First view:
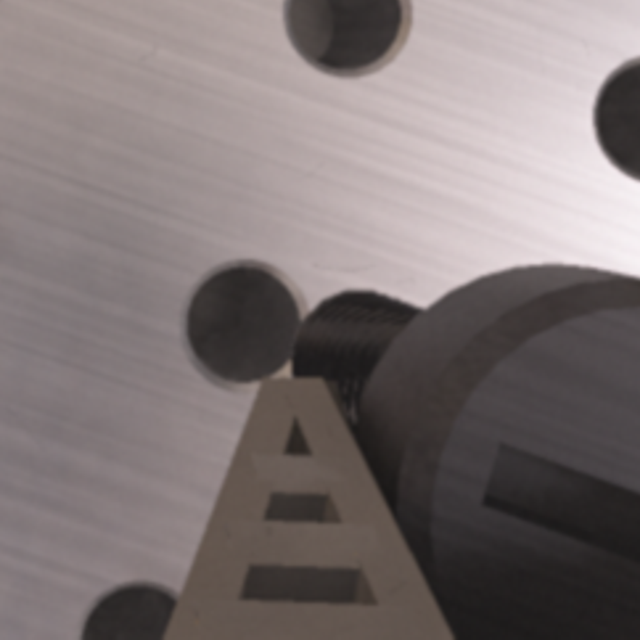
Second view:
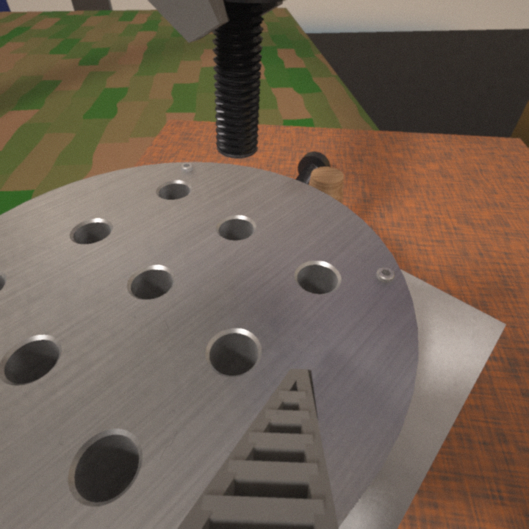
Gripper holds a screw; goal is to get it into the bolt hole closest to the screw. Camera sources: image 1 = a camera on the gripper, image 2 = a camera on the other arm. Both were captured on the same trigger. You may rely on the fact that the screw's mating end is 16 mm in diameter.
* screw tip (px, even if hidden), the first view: [360, 361]
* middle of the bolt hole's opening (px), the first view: [245, 326]
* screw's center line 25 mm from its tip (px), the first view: [444, 410]
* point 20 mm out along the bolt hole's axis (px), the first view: [283, 357]
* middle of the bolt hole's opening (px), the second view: [236, 227]
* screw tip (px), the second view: [237, 149]
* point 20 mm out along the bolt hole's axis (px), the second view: [233, 190]
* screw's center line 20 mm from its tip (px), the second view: [237, 94]
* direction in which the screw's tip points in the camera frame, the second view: [-0.06, 0.72, 0.69]
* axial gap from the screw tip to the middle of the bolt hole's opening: 41 mm
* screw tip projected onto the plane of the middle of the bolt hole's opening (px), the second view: [241, 233]
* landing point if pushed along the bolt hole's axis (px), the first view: [265, 296]
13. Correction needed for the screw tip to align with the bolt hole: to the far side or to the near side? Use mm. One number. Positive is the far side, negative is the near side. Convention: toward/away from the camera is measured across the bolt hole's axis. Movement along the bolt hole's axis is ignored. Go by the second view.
5
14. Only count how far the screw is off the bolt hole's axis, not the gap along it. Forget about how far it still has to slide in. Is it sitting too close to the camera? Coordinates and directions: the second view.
Yes
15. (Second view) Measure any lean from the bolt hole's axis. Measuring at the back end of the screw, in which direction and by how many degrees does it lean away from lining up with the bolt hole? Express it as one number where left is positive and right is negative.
-3°
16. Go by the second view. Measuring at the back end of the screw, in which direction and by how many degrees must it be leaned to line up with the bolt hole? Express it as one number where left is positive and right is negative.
+3°
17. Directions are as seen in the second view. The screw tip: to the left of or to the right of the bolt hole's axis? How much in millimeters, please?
right, 2 mm
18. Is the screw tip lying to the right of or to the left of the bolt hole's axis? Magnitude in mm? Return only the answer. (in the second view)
right, 2 mm
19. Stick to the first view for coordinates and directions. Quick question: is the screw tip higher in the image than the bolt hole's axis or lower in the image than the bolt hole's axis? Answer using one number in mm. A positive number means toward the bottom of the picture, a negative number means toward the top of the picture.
-4
